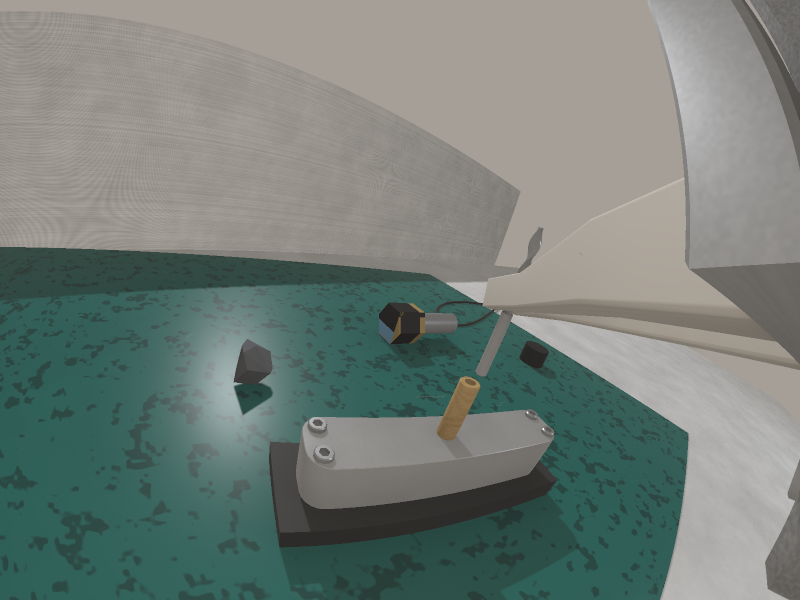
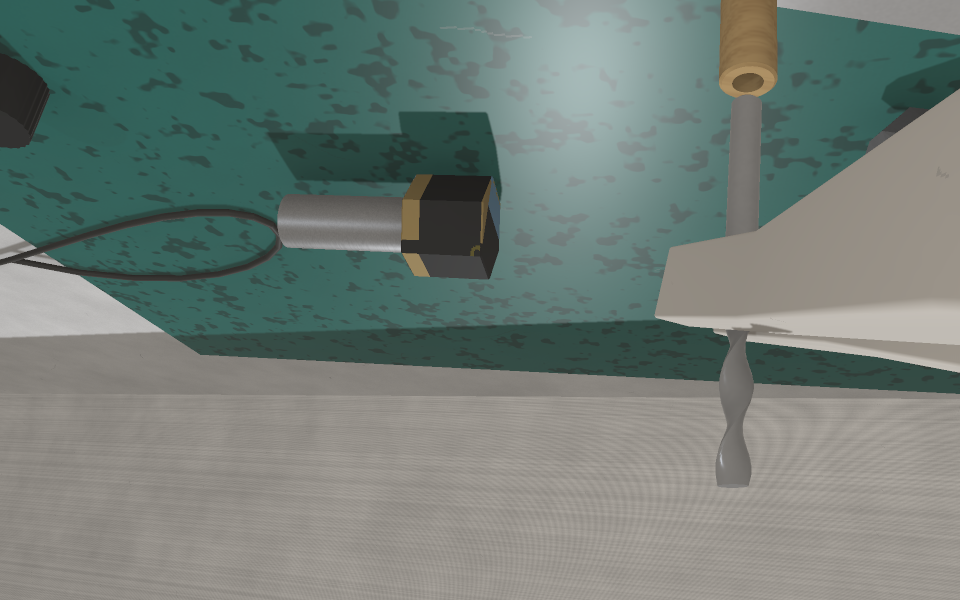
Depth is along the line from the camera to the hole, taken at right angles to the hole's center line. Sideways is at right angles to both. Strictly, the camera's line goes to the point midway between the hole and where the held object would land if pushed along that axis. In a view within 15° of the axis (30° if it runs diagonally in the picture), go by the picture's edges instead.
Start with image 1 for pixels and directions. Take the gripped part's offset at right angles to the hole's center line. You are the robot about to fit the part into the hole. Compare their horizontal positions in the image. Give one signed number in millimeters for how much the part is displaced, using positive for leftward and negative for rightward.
-1.9 mm

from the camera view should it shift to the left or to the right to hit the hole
to the left

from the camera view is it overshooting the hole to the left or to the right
to the right

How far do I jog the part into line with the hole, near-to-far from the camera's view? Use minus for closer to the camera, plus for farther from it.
+0.7 mm

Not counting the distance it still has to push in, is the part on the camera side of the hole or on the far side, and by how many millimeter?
On the camera side, 0.7 mm.
